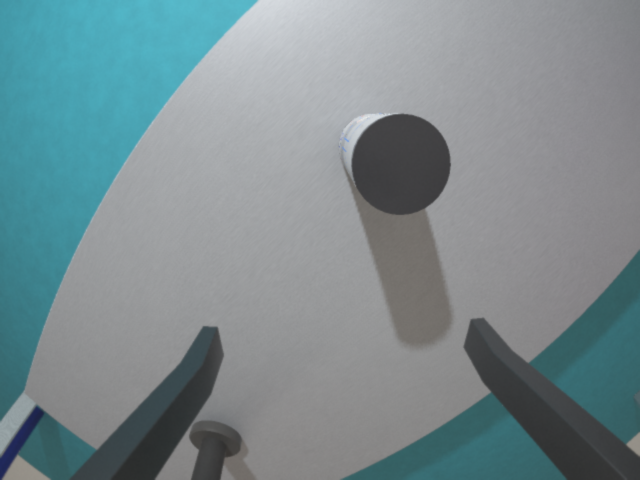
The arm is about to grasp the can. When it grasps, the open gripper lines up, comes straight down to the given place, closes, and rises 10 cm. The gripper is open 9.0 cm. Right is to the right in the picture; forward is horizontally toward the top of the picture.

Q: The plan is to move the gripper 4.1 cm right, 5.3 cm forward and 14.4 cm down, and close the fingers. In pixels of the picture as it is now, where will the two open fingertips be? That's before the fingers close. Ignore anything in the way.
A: (326, 146) and (447, 149)

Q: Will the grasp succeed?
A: Yes.

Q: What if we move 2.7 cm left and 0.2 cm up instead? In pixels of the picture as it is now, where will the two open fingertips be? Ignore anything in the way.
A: (152, 339) and (398, 342)

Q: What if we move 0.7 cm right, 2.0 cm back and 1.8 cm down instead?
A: (253, 351) and (455, 343)

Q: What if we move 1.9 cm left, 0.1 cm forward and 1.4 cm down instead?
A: (185, 315) and (411, 313)

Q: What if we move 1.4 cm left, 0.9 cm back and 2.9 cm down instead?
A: (209, 315) and (409, 312)

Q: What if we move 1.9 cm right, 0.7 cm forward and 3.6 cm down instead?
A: (280, 279) and (476, 273)

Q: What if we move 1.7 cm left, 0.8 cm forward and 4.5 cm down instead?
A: (207, 265) and (399, 262)

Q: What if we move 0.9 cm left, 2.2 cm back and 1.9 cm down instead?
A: (220, 352) and (422, 348)

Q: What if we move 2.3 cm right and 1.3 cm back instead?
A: (285, 369) and (506, 352)
